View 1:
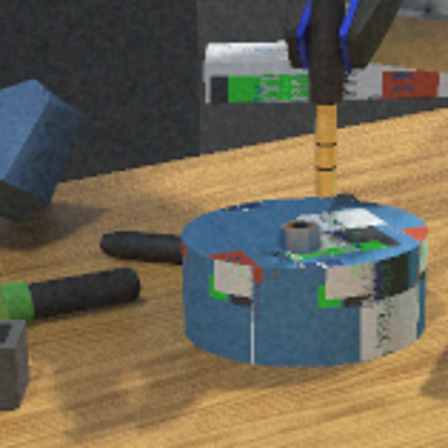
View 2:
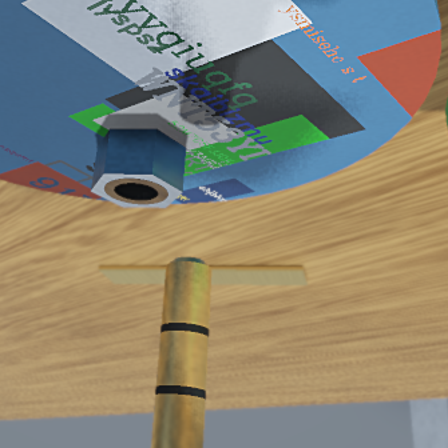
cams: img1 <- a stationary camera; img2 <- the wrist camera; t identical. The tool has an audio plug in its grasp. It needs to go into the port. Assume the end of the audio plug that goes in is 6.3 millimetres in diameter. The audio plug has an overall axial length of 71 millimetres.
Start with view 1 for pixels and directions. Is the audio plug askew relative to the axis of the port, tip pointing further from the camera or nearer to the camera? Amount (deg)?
0°
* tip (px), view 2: [189, 261]
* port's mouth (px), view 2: [136, 191]
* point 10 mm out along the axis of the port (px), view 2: [128, 257]

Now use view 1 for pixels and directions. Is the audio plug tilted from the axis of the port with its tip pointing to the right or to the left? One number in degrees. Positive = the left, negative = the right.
0
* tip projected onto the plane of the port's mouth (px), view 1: [325, 227]
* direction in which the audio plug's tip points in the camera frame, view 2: [0.09, -0.86, 0.50]
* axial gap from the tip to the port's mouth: 9.9 mm
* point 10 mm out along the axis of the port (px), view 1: [299, 194]

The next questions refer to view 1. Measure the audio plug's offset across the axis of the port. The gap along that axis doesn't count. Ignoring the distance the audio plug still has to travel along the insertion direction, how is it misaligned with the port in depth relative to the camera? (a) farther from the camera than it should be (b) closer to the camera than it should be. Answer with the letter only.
b
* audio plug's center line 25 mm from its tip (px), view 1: [326, 117]
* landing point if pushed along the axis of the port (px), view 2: [193, 195]
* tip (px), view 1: [325, 196]
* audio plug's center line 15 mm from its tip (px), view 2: [181, 376]
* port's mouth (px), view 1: [299, 225]
